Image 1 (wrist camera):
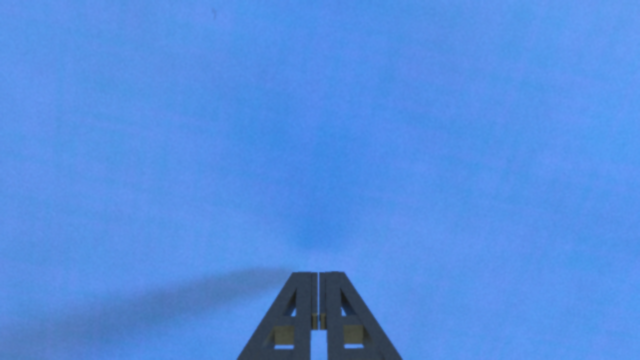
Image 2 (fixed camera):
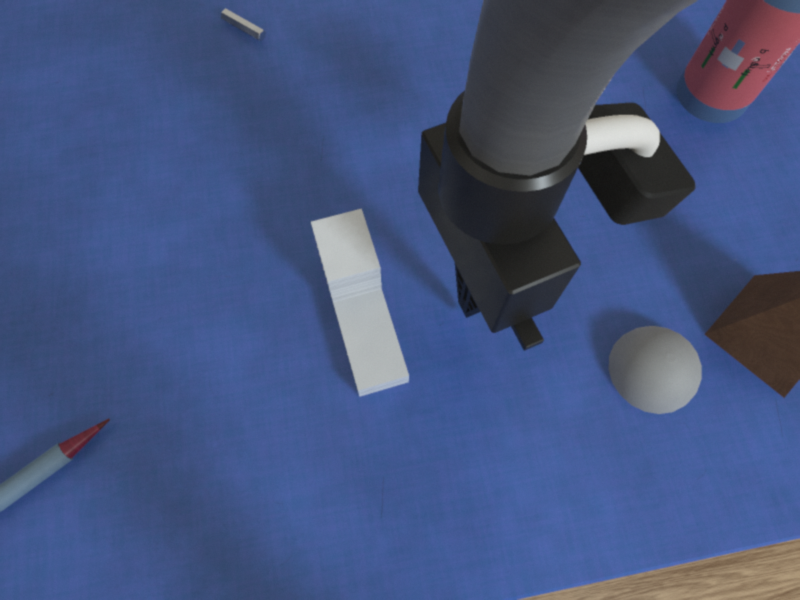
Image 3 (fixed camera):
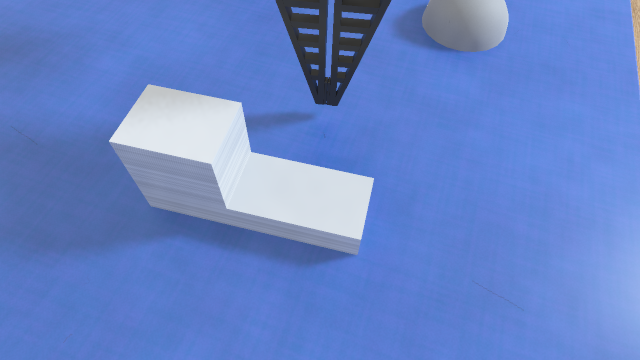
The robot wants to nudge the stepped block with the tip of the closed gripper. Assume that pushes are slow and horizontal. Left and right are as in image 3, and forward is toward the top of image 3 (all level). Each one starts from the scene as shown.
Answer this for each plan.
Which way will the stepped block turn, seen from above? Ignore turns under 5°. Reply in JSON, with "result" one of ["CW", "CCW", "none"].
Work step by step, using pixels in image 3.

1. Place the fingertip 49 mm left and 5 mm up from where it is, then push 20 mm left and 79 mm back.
Center of mass: [228, 172]
Path: [236, 94] to [169, 225]
Looking along the push, its line passes 17 mm right of the center of mass.
Pushing on the right turns it counterclockwise.
Answer: {"result": "CCW"}

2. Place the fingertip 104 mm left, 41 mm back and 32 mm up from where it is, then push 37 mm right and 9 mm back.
Center of mass: [228, 172]
Path: [86, 115] to [170, 132]
The line of the push goes through the center of mass.
That leaves almost no lever to turn it.
Answer: {"result": "none"}

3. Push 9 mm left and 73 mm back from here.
Center of mass: [228, 172]
Path: [326, 102] to [308, 218]
Looking along the push, its line passes 38 mm left of the center of mass.
Pushing on the left turns it clockwise.
Answer: {"result": "CW"}

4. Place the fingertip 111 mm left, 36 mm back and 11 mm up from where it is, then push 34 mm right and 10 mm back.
Center of mass: [228, 172]
Path: [94, 137] to [162, 154]
The line of the push goes through the center of mass.
That leaves almost no lever to turn it.
Answer: {"result": "none"}
